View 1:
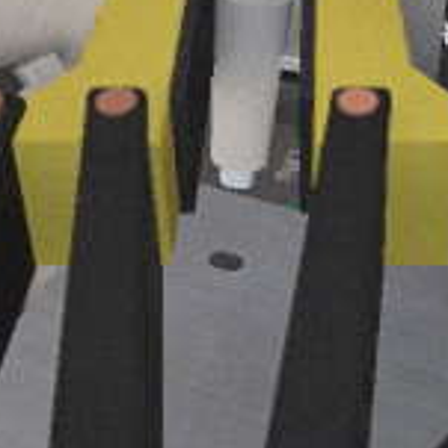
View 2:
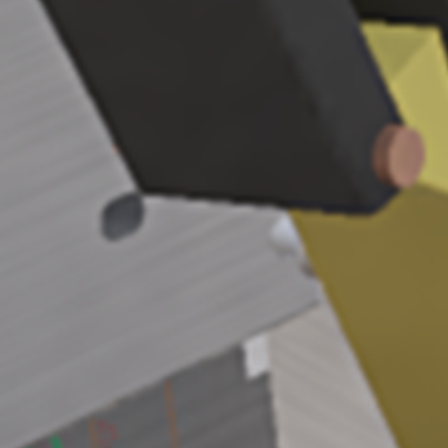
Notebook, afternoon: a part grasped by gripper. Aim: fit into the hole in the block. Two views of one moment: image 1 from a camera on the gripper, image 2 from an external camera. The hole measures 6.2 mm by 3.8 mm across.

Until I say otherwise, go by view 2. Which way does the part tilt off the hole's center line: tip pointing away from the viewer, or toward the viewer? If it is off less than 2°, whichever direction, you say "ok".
Away
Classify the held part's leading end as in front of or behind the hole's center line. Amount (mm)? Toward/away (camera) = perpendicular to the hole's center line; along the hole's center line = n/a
In front, 4 mm
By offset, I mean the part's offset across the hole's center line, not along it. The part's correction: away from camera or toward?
Away from the camera.
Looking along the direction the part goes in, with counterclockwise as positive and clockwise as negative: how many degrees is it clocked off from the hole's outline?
16°
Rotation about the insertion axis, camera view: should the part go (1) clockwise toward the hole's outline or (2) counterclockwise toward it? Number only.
1
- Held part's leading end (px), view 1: (236, 182)
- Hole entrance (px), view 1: (226, 261)
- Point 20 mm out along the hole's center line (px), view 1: (220, 175)
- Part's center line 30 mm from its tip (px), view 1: (250, 37)
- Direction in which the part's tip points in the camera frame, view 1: [-0.11, 0.82, 0.56]
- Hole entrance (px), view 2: (122, 216)
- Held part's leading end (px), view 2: (288, 231)
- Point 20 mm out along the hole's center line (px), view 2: (305, 235)
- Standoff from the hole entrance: 21 mm
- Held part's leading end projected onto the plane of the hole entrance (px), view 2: (93, 211)
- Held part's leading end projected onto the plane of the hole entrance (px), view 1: (241, 273)
